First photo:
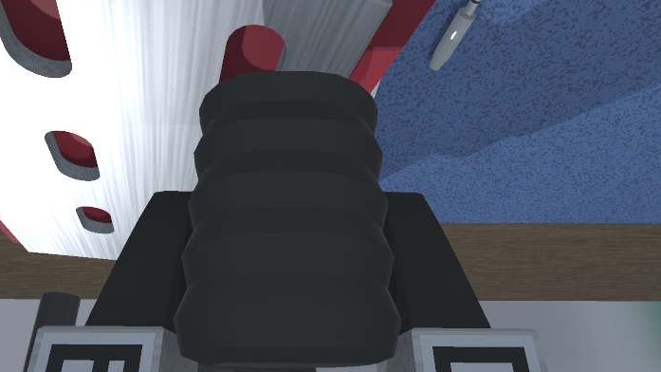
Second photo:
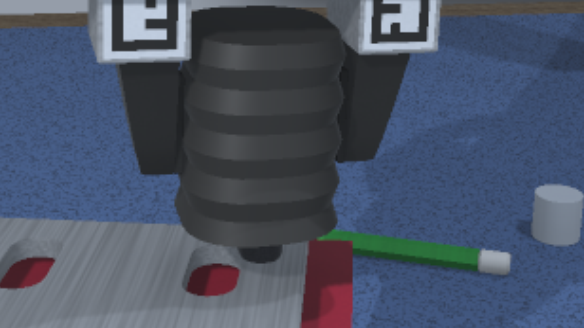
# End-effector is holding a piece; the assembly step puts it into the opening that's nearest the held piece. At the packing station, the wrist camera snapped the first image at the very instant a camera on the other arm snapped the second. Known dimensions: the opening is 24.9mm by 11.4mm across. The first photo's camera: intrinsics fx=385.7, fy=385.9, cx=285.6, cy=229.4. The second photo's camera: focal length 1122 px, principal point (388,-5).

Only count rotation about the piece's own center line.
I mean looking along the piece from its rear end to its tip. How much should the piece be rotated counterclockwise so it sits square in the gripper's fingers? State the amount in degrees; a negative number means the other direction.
0
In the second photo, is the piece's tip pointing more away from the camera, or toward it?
Away
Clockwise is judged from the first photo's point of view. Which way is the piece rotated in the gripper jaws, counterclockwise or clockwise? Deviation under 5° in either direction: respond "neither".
neither
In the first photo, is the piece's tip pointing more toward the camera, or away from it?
Away
